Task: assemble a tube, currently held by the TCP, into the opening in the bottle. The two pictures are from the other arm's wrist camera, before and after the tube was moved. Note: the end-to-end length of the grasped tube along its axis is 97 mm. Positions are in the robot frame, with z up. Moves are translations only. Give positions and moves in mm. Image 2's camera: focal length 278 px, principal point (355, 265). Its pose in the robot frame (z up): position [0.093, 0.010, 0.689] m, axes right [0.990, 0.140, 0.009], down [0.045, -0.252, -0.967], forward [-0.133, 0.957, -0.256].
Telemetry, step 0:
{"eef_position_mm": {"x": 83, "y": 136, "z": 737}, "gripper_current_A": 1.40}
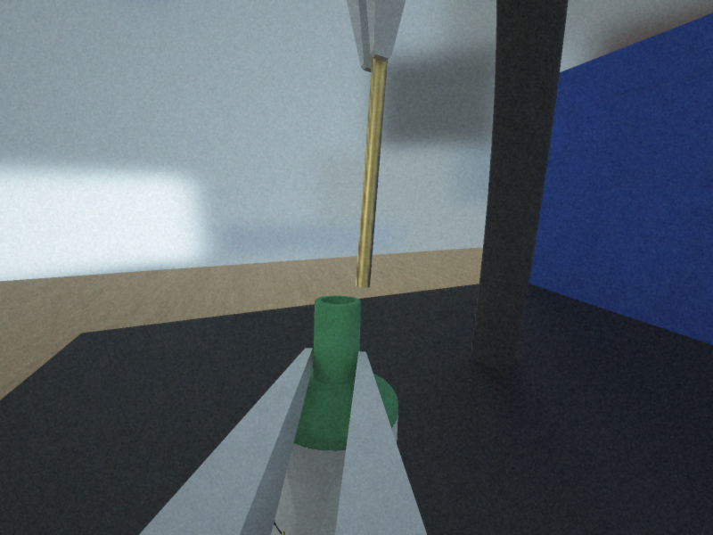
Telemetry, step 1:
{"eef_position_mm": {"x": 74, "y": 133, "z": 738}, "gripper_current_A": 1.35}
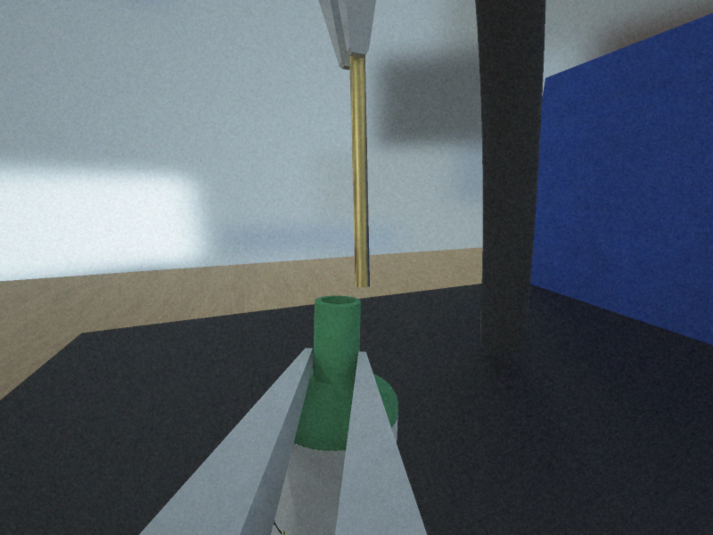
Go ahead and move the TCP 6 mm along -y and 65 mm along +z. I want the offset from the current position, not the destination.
{"x": 0, "y": -6, "z": 65}

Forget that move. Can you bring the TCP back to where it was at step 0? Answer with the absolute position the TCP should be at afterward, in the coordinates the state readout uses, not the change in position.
{"x": 83, "y": 136, "z": 737}

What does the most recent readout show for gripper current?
1.35 A
